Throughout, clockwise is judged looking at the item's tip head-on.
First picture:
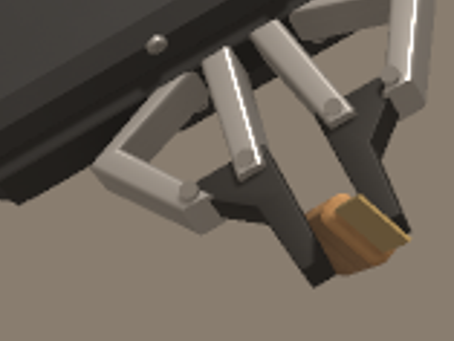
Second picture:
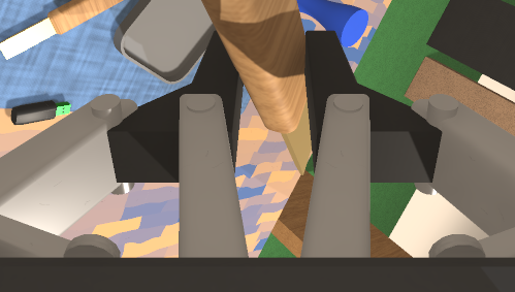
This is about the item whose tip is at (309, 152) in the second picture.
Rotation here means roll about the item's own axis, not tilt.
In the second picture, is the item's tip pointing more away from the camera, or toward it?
away
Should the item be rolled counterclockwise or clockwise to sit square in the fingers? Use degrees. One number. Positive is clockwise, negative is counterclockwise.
19
